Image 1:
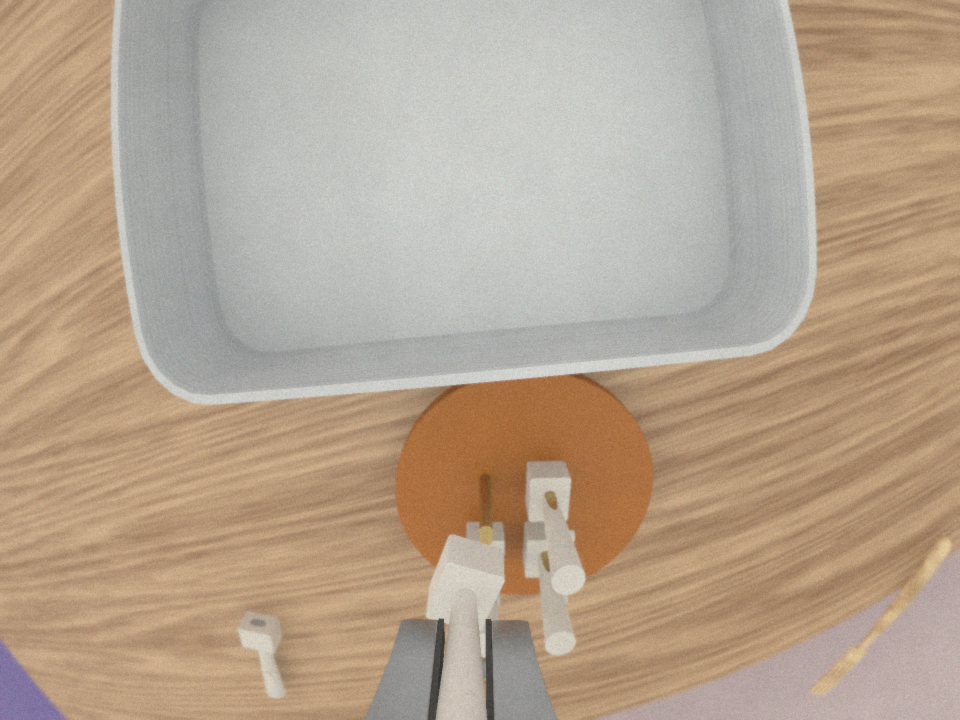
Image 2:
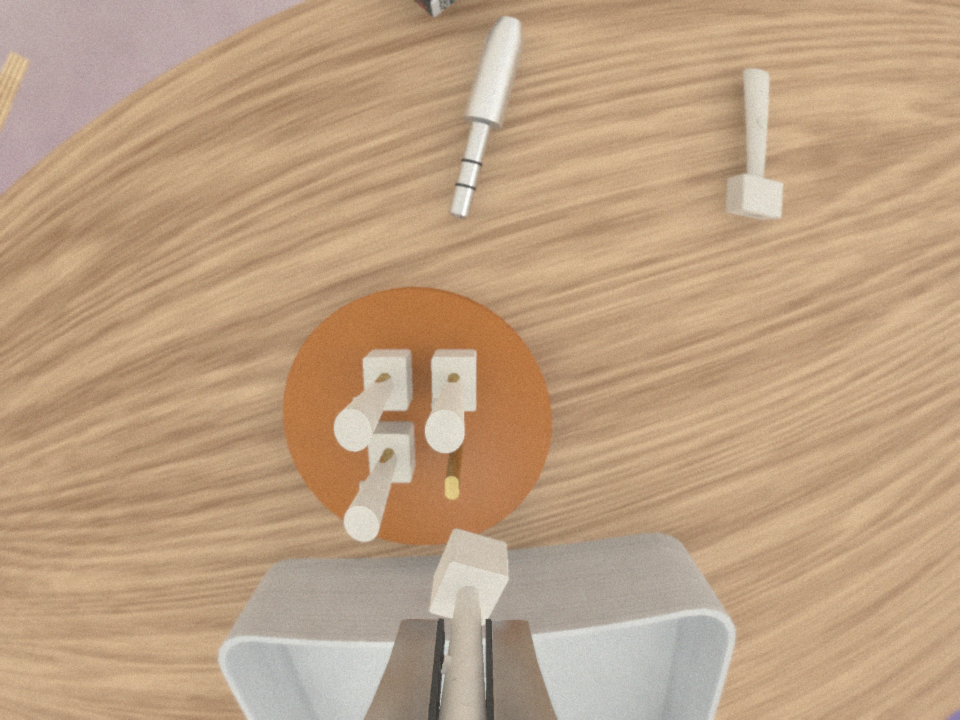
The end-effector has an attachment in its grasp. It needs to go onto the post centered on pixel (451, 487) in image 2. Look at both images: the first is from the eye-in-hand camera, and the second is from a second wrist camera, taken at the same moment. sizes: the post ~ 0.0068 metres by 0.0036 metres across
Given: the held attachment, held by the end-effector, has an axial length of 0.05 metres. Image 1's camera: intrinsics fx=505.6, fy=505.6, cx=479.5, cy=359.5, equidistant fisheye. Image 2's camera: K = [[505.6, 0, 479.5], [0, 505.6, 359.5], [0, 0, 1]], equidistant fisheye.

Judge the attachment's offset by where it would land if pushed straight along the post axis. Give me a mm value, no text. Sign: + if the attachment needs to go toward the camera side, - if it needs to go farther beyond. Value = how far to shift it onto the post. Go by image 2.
7

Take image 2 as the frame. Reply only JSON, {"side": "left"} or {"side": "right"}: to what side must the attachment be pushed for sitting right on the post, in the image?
{"side": "left"}

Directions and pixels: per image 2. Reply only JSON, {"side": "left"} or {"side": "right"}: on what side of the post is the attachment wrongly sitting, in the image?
{"side": "right"}

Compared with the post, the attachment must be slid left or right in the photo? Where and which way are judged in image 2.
Left

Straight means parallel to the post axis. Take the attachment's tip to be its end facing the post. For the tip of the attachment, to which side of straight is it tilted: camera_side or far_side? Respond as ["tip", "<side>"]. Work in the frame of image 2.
["tip", "camera_side"]

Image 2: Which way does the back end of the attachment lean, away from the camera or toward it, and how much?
Away from the camera, 5 degrees.

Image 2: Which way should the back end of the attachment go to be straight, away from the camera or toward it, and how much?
Toward the camera, 5 degrees.

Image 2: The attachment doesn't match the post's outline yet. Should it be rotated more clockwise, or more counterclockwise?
It should be rotated more counterclockwise.

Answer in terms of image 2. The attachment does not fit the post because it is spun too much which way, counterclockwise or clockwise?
clockwise

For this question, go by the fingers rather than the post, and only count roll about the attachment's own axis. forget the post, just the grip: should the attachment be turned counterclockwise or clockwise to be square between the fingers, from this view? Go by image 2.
counterclockwise
